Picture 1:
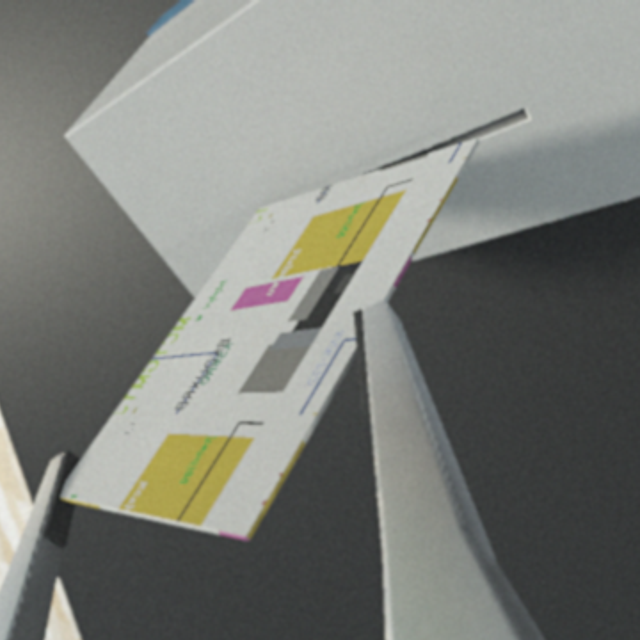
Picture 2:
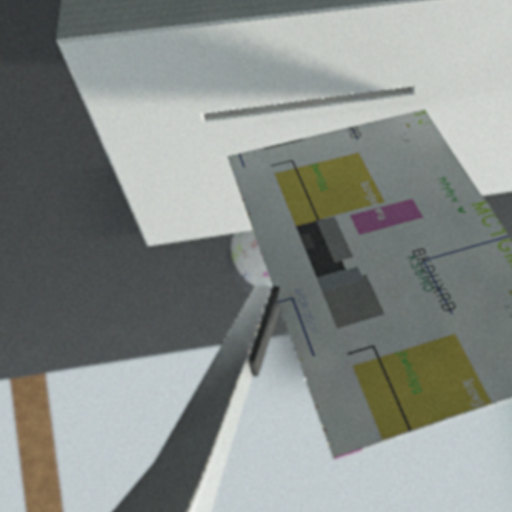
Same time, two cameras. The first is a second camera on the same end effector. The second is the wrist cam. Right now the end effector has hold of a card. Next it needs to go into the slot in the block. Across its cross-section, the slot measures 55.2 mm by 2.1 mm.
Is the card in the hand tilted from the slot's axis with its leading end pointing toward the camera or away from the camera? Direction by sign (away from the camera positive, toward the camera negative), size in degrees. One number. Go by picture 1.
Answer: -7
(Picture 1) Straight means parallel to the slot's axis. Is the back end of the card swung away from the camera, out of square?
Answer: Yes
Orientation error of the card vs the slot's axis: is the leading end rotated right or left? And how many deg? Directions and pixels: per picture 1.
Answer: right, 5°
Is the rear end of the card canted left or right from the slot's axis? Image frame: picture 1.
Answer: left
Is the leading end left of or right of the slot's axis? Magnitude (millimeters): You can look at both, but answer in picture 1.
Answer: left, 5.5 mm
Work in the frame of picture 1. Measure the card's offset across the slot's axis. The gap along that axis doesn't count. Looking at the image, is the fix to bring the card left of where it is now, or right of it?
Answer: The fix is to bring it right.
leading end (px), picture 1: (353, 179)
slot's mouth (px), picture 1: (387, 170)
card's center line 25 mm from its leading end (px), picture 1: (299, 262)
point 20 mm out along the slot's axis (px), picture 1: (359, 229)
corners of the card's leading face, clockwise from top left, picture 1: (264, 206), (470, 139), (472, 143), (266, 209)
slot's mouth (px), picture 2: (310, 103)
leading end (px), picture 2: (328, 132)
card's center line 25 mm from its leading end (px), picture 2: (360, 196)
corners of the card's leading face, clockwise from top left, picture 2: (232, 154), (419, 109), (419, 112), (232, 157)
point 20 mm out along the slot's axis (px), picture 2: (322, 155)
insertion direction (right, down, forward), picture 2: [-0.20, -0.82, 0.54]
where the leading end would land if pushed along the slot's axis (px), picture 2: (324, 116)
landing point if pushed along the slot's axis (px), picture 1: (363, 160)
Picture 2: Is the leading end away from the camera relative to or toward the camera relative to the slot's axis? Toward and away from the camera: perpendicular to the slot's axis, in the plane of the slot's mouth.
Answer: away
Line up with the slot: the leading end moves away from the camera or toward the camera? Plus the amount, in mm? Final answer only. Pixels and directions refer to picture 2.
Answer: toward, 4.7 mm
